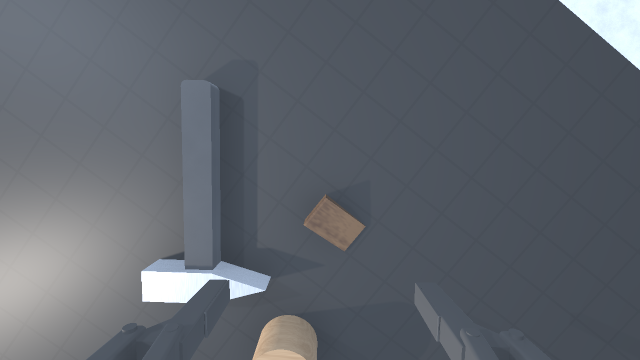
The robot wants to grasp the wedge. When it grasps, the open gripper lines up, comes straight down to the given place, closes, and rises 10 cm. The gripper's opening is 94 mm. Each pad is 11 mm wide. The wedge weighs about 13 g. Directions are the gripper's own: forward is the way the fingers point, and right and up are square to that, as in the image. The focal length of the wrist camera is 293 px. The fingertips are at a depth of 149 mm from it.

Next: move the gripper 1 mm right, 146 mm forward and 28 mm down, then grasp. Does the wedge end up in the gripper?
No

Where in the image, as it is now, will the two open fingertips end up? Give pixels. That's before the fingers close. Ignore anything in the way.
[277, 246] and [370, 247]

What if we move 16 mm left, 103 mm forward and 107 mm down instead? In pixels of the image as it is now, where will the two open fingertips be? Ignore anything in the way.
[252, 348] and [356, 349]

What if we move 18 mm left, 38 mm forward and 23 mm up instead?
[220, 226] and [369, 228]

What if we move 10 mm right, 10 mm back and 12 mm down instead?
[244, 325] and [441, 328]

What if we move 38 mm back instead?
[198, 338] and [445, 342]

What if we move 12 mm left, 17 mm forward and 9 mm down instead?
[218, 289] and [383, 292]

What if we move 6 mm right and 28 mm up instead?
[240, 236] and [429, 238]

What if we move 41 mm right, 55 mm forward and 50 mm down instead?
[313, 321] and [445, 323]
